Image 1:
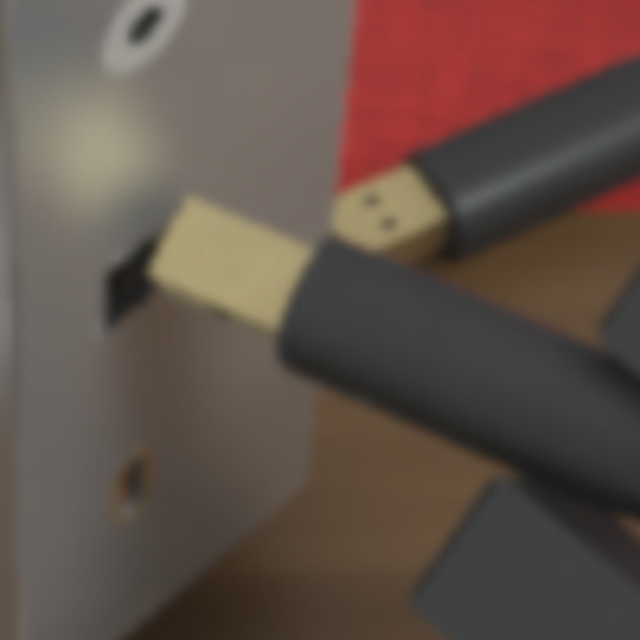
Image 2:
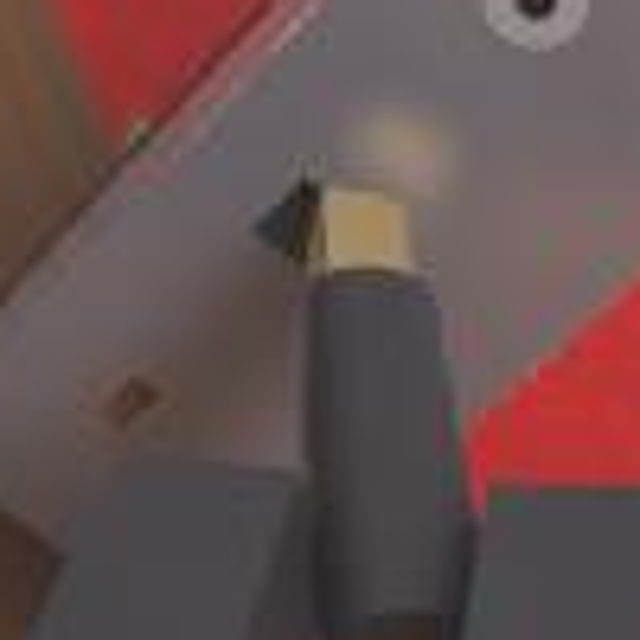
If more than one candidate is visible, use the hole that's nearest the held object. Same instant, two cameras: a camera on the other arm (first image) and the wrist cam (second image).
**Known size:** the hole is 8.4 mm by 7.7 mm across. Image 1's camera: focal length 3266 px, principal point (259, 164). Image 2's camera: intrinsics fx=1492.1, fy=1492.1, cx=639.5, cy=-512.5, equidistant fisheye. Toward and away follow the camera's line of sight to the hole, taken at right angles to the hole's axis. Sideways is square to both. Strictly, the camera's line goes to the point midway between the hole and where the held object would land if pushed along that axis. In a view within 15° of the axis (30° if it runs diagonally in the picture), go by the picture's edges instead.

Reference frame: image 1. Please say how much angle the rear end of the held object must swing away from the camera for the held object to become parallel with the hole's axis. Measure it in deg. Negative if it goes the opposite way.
-8
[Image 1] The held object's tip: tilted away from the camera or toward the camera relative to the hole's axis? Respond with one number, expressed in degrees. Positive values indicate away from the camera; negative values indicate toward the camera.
-8
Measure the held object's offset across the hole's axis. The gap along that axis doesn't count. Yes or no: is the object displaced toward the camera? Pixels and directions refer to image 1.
Yes
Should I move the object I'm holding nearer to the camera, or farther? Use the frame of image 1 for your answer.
I should move it farther.
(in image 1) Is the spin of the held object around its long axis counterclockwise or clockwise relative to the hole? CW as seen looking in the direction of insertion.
Counterclockwise
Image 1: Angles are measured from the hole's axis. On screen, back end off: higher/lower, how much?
Higher, 15°
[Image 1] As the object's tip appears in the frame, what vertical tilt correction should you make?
Tip tilted up
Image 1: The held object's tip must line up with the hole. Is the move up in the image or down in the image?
Down
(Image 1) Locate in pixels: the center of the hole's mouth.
(138, 276)
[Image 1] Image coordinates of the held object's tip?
(175, 244)
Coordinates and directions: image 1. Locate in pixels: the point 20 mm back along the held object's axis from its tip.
(395, 339)
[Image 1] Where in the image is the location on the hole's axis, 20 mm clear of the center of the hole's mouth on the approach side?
(310, 421)
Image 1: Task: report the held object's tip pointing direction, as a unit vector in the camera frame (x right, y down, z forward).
[-0.89, -0.38, 0.26]
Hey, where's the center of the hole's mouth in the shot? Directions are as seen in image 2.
(311, 228)
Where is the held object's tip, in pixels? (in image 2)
(356, 223)
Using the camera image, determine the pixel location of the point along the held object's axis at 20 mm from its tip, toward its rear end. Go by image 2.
(373, 386)
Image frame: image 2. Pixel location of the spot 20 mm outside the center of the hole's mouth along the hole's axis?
(260, 352)
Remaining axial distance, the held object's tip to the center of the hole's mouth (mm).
2.3 mm
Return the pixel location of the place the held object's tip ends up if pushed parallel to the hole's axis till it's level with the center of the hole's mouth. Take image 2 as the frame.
(360, 210)
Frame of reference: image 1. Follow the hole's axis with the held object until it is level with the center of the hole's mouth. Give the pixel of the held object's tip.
(156, 228)
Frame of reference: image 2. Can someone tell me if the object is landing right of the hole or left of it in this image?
It's landing right of it.
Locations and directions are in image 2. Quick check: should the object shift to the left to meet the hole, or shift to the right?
It should shift to the left.
